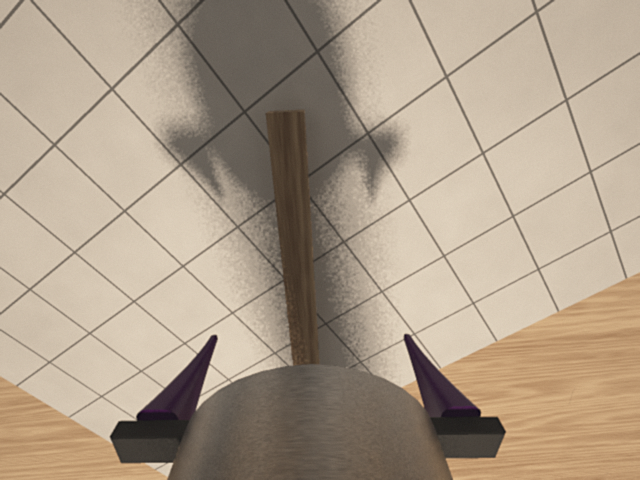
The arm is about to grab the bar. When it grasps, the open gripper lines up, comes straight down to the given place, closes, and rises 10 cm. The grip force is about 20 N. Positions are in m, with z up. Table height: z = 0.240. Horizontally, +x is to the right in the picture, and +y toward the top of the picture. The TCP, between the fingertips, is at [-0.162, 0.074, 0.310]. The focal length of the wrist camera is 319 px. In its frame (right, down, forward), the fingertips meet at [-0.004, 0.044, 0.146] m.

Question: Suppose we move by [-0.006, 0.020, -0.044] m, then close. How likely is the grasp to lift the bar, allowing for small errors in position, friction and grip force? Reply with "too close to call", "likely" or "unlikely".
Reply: unlikely

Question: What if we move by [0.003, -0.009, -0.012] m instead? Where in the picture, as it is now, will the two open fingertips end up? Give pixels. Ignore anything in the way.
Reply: [233, 334] and [402, 333]

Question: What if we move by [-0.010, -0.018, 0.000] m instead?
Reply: [200, 366] and [378, 364]

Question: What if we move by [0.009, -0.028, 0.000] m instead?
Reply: [243, 380] and [414, 379]
